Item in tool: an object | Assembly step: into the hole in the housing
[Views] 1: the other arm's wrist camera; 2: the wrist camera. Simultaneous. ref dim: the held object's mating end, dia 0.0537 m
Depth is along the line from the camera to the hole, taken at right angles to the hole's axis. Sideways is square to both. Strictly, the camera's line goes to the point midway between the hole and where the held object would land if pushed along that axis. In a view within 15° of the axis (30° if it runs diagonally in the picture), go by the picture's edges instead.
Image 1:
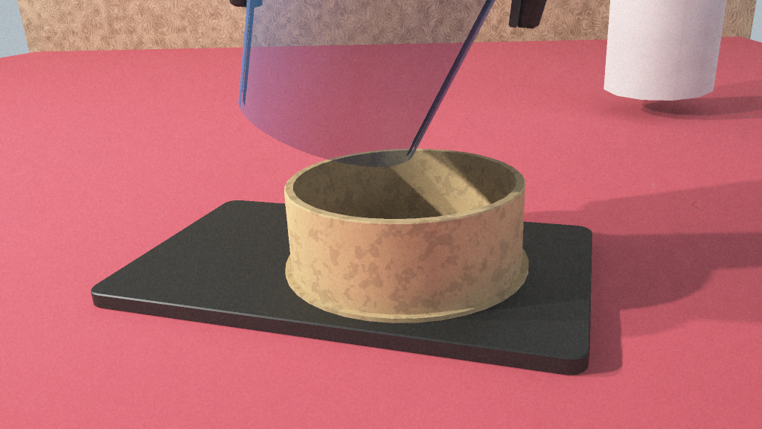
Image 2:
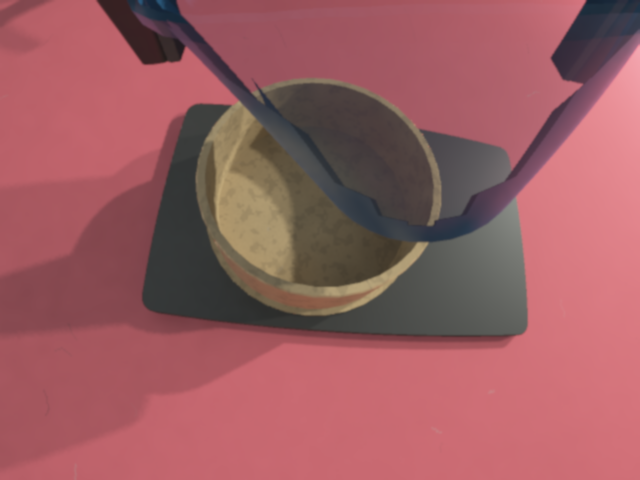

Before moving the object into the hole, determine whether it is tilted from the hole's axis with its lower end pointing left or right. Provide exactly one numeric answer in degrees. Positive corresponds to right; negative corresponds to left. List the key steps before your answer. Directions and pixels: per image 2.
Lower end at (419, 140)
30 mm back along its center line: (415, 48)
If it were straight, that would be at (473, 56)
The difference has a component of 56.5 px left
At about 5.47 px/mm, that's 56.5 / 5.47 = 10.3 mm
Its rear end leans asin(10.3 / 30) = 20° that way, so its lower end points right
Answer: +20
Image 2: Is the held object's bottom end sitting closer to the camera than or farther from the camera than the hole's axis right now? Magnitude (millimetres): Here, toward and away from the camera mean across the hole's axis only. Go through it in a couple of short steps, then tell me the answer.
Image 2: lower end at (419, 140), hole at (323, 169)
Image 1: lower end at (329, 122), hole at (403, 179)
Let g be the gap along the axis, d the offset away from image 2's camera, and s the offset to the right in image 2
s ≈ 19.8 mm
In image 2 it looks 13.3 mm out along the axis: 0.5 g + 0.85 d - 0.17 s = 13.3
In image 1 it looks 17.4 mm out along the axis: 0.95 g - 0.24 d + 0.18 s = 17.4
Solving: g = 17.0 mm, d = 9.6 mm
Answer: farther, 9.6 mm
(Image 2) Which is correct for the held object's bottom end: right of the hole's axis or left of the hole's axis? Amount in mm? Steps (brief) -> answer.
Lower end at (419, 140), hole at (323, 169)
Gap along the axis ≈ 17.0 mm
Pushed straight in, it lands at (398, 172)
Its miss has a component of 69.7 px right
Scale that way ≈ 3.53 px/mm
Offset = 69.7 / 3.53 = 19.7 mm
Answer: right, 19.7 mm
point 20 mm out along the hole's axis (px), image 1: (401, 112)
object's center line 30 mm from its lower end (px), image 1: (358, 23)
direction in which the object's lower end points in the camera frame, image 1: [-0.31, 0.84, 0.45]
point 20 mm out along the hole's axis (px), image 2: (334, 127)
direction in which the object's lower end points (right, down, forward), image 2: [0.25, 0.33, 0.91]
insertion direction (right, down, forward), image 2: [-0.12, 0.30, 0.95]
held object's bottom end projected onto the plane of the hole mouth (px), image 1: (332, 177)
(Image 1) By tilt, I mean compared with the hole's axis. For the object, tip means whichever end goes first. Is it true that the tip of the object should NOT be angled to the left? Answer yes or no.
yes
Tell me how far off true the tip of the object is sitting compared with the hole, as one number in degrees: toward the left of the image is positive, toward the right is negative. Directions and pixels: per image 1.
20°
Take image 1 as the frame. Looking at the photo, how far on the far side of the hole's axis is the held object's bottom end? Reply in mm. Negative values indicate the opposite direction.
+5.3
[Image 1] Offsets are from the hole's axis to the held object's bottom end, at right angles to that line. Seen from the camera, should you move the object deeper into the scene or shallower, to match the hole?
Shallower
